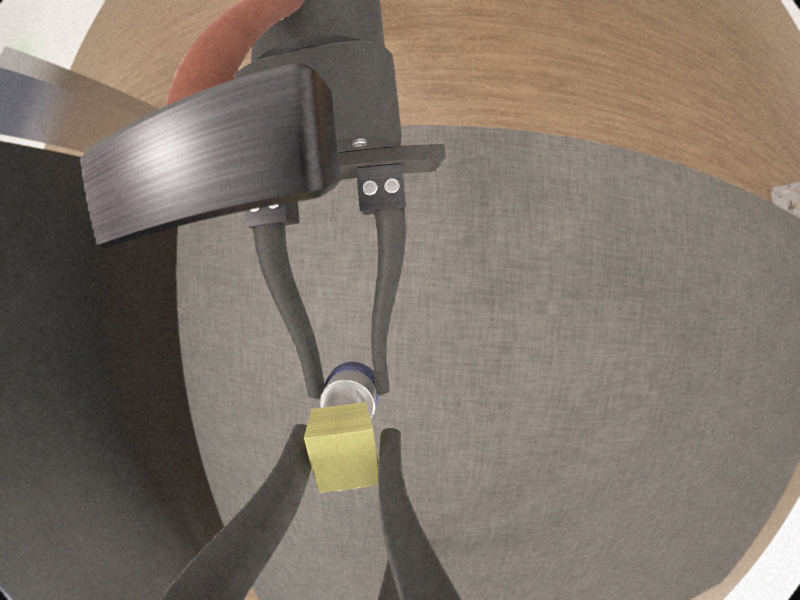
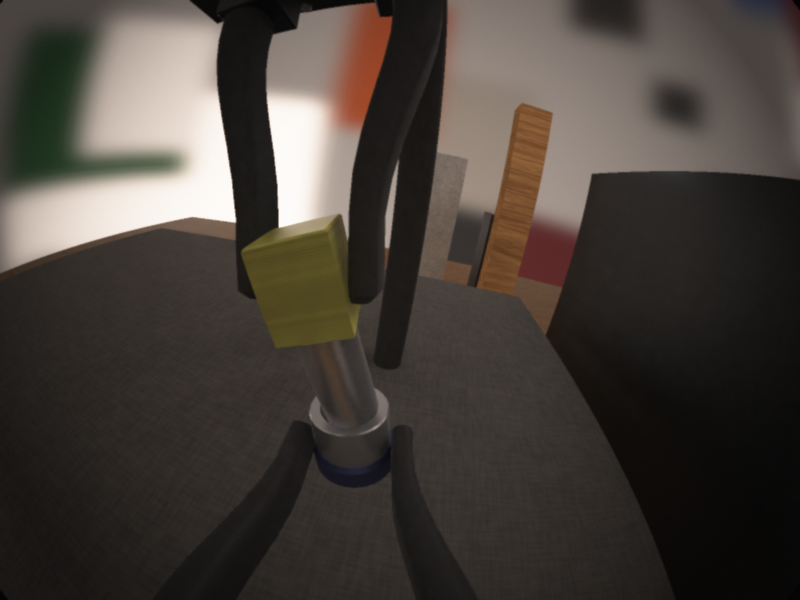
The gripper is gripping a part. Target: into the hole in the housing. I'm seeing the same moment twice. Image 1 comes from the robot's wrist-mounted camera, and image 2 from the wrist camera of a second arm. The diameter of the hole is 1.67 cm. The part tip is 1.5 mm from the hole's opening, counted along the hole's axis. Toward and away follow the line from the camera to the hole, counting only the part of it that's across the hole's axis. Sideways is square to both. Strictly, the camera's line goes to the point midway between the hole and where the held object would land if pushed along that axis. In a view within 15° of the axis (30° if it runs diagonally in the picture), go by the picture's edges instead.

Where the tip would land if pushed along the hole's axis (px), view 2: (352, 411)
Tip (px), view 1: (342, 403)
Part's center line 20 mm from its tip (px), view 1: (343, 421)
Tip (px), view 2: (351, 407)
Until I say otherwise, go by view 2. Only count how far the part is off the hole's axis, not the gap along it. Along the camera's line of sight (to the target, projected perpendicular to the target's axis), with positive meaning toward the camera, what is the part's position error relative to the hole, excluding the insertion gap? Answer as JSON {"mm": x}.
{"mm": 2.4}
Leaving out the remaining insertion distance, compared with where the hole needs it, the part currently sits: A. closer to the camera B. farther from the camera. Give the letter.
A
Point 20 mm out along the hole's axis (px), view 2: (342, 346)
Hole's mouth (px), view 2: (348, 406)
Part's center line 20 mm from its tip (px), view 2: (330, 349)
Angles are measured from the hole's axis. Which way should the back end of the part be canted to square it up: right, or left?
It should be canted right.
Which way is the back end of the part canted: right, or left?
It's canted left.
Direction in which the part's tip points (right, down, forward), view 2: [0.17, 0.89, 0.42]
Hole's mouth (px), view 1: (346, 406)
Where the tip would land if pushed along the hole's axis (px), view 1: (343, 401)
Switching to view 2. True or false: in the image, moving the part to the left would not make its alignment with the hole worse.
True
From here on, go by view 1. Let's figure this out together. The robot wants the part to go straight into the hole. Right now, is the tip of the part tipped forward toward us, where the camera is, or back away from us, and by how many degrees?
Back away from us, 8 degrees.
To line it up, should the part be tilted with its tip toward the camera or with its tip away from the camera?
Tilt it 8° with its tip toward the camera.
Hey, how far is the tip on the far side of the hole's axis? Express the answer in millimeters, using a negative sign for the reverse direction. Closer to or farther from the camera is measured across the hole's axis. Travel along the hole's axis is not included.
-1.4
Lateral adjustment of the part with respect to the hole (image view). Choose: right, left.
Right
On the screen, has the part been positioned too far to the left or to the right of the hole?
It has been positioned too far to the left.
